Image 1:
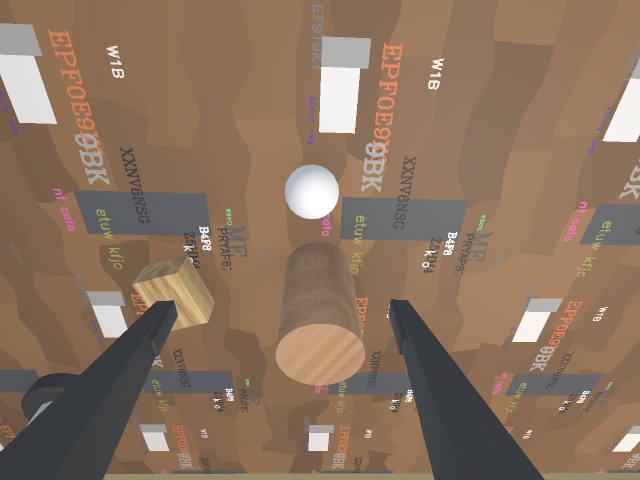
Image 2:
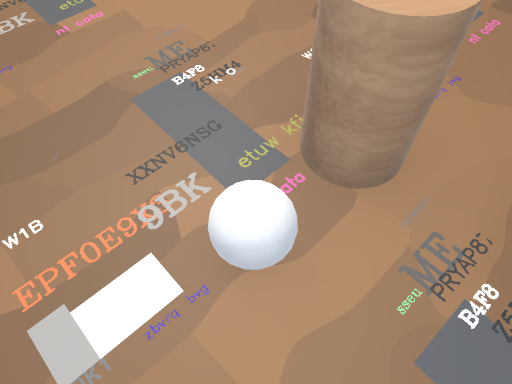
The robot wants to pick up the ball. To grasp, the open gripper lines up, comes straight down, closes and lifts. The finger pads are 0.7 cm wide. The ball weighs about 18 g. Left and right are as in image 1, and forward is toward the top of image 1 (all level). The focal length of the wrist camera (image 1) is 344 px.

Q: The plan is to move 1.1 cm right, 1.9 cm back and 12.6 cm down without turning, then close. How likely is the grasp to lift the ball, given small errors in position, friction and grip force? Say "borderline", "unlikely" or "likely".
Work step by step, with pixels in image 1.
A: Open fingertips: (261, 202) and (367, 202)
Their height above the table: 3.3 cm
Way in: clear.
The fingers overlap it by 0.5 cm from their tips.
They meet a corner or a slope.
That's too steep for friction to hold.
Answer: unlikely

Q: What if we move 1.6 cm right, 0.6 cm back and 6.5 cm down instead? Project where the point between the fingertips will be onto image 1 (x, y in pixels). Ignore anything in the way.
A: (325, 229)

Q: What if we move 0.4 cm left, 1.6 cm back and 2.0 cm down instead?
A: (279, 303)

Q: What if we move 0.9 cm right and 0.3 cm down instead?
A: (310, 300)

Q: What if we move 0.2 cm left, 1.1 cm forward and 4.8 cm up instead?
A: (253, 424)
